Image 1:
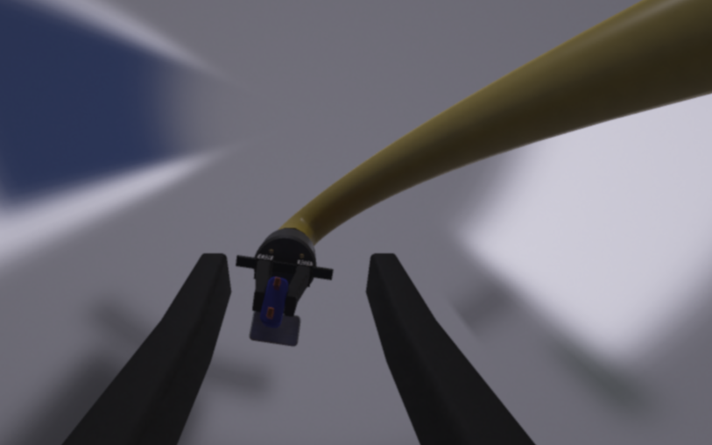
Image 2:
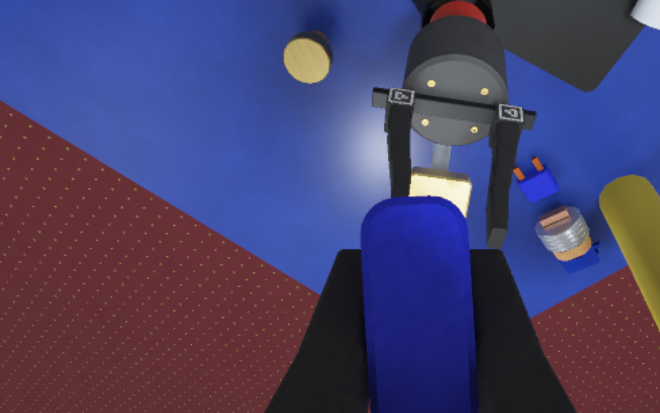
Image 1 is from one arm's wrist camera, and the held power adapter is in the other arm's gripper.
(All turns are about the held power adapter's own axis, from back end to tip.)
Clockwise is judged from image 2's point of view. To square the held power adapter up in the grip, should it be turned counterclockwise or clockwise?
clockwise
